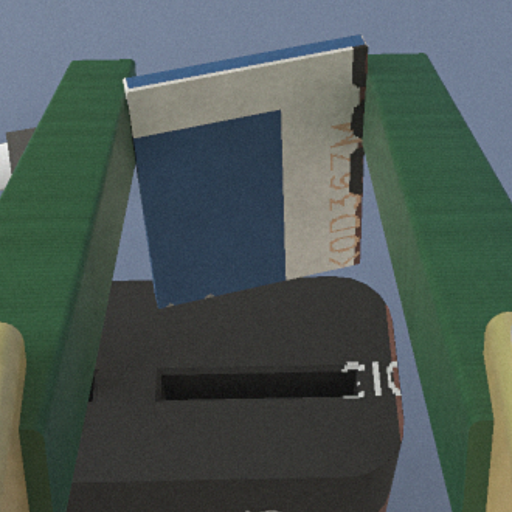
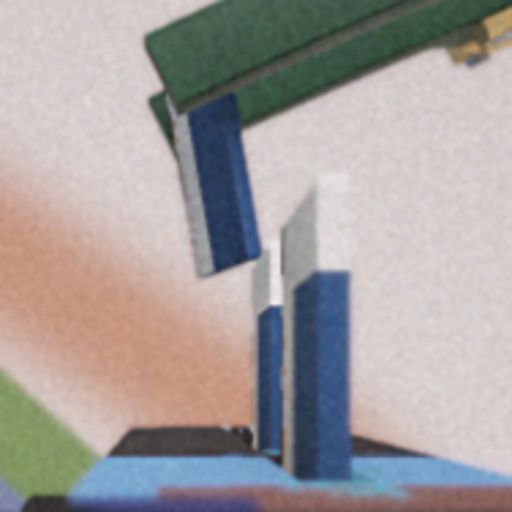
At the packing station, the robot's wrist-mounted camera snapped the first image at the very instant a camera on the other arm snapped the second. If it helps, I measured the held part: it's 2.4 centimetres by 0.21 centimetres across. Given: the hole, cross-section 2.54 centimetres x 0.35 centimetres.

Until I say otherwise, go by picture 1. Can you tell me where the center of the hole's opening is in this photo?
(259, 383)

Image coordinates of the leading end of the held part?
(258, 280)

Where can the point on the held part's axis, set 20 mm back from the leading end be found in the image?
(251, 152)

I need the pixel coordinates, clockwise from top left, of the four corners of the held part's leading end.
(155, 296), (354, 252), (360, 264), (158, 310)

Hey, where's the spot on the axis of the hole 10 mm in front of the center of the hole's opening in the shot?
(258, 346)

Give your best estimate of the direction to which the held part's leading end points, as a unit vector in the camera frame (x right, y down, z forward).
[0.04, 0.77, 0.64]

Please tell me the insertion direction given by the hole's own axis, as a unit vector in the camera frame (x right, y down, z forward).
[0.01, 0.65, 0.76]

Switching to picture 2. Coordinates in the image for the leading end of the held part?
(228, 269)

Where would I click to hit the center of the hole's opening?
(247, 430)

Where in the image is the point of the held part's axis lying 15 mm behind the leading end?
(208, 158)

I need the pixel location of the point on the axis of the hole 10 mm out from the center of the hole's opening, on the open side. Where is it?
(247, 353)

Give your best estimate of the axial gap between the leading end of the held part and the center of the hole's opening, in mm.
21.1

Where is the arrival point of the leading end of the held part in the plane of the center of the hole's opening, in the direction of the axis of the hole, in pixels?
(228, 430)

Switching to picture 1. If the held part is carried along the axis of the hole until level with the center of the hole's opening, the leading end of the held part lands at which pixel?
(259, 365)

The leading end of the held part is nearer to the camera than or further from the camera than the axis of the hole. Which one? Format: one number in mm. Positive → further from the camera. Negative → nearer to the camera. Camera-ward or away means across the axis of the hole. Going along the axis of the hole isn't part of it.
2.5

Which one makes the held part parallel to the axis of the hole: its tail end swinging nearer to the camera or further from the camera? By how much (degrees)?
10° nearer

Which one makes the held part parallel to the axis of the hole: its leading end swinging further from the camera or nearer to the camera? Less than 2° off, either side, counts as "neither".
Further

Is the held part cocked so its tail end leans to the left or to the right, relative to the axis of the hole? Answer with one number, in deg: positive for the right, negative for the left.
-1

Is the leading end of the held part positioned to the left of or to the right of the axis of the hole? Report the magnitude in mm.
0.1 mm right

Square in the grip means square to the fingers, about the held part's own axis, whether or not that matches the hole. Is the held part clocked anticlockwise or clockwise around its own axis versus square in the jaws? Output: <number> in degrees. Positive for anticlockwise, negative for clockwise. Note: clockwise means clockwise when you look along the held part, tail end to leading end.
14

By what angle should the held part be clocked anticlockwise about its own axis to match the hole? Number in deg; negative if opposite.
-14

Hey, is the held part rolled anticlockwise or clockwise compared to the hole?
Anticlockwise

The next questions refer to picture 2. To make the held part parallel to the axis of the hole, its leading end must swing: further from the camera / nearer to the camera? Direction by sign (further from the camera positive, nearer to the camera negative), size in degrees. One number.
-2

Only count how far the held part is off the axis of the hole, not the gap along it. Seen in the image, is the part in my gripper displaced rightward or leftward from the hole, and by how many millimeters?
Leftward, 2.5 mm

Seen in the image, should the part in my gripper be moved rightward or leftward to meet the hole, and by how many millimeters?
Rightward, 2.5 mm
